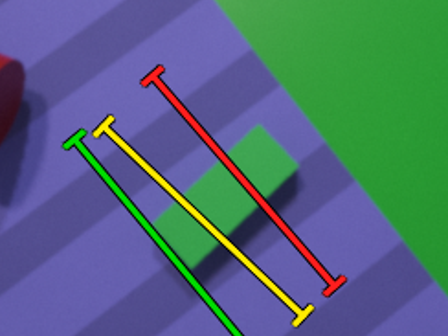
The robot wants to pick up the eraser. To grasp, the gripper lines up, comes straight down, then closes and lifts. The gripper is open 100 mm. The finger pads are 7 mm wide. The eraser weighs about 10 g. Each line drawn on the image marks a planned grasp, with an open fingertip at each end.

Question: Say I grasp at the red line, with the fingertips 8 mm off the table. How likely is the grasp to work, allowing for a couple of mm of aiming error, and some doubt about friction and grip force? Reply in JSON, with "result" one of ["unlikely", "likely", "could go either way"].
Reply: {"result": "likely"}
